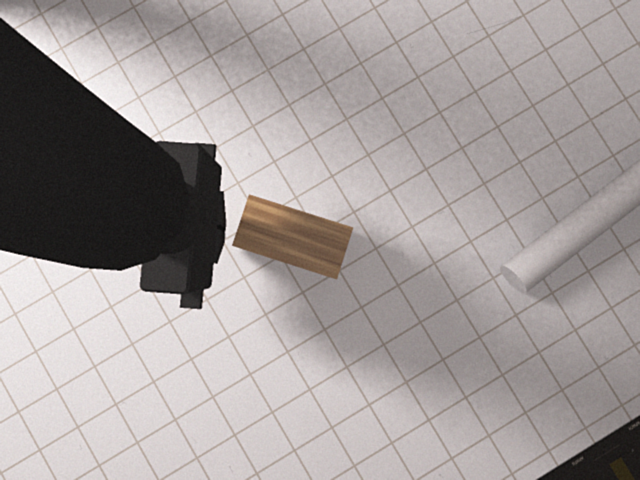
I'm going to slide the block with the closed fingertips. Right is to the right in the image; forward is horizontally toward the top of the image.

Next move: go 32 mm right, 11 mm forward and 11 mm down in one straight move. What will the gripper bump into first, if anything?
The block
